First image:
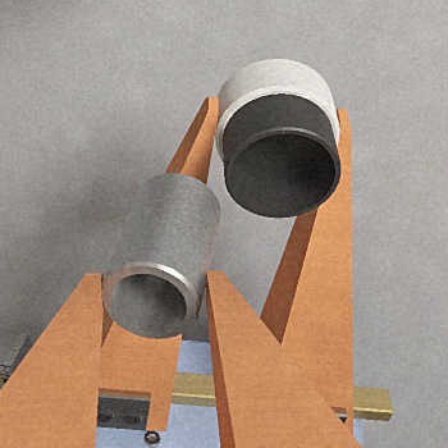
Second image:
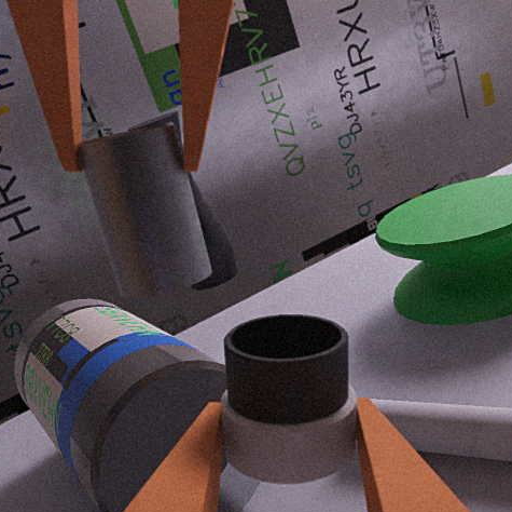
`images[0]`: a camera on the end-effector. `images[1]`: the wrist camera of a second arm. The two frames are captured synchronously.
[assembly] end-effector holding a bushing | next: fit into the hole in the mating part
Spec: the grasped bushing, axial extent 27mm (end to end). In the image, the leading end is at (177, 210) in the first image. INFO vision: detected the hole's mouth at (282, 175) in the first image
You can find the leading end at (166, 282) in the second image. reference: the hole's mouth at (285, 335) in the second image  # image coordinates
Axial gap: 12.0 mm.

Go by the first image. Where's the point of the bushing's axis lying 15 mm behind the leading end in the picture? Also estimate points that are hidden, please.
(162, 258)

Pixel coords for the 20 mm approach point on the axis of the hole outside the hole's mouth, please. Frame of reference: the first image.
(292, 243)

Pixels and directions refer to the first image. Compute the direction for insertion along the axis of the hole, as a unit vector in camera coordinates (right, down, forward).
[0.04, -0.62, 0.79]

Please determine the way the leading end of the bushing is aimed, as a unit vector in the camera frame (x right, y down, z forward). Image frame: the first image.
[0.20, -0.53, 0.82]

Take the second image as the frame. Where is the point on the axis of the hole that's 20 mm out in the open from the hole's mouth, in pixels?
(281, 232)

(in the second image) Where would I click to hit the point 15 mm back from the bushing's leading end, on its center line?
(144, 201)

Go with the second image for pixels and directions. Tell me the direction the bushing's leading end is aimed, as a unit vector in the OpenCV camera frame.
[0.21, 0.93, 0.30]

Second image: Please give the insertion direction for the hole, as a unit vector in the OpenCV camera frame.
[0.04, 0.93, 0.37]

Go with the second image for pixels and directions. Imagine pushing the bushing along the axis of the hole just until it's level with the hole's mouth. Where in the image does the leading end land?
(173, 343)

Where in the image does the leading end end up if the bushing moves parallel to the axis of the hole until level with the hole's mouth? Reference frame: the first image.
(178, 171)

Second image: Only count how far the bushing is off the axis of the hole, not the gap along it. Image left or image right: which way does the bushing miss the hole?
Image left

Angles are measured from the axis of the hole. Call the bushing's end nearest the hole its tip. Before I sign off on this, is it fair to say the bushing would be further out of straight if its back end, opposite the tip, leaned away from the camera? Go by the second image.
Yes

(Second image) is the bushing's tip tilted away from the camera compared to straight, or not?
no

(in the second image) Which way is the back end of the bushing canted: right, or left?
It's canted left.

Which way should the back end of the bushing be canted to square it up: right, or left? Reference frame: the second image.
It should be canted right.

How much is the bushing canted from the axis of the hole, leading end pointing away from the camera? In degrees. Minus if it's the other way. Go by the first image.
6

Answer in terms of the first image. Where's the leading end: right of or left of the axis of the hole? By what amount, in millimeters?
21.2 mm left
